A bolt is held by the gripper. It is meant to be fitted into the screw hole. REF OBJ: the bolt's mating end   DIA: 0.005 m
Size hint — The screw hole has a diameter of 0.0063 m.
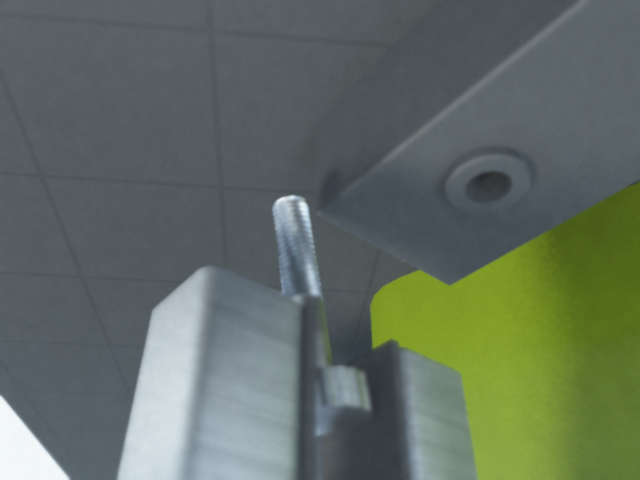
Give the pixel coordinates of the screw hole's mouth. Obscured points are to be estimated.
[488, 187]
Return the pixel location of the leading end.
[290, 205]
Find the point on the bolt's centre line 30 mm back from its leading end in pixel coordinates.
[319, 420]
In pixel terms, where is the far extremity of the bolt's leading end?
[293, 215]
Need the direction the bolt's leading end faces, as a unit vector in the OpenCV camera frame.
[-0.14, -0.84, 0.53]
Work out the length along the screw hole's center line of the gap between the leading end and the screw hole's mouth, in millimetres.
1 mm
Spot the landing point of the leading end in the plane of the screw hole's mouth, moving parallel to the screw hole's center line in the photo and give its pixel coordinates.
[290, 202]
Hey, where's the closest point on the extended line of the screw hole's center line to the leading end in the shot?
[489, 190]
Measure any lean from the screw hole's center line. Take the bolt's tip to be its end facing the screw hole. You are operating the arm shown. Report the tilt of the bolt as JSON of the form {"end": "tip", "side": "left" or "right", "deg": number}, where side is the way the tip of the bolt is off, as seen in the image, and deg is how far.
{"end": "tip", "side": "left", "deg": 7.3}
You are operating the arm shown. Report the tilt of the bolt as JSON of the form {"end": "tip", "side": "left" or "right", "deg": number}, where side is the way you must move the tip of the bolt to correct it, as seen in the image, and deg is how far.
{"end": "tip", "side": "right", "deg": 7.3}
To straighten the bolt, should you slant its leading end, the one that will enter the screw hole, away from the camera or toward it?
away
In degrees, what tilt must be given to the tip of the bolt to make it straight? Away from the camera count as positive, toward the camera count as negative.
+7.1°
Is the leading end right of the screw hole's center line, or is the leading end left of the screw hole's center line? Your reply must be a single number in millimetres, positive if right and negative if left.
-27
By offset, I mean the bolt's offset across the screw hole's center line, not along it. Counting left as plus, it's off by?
27 mm
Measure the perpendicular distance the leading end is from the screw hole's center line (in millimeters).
27 mm
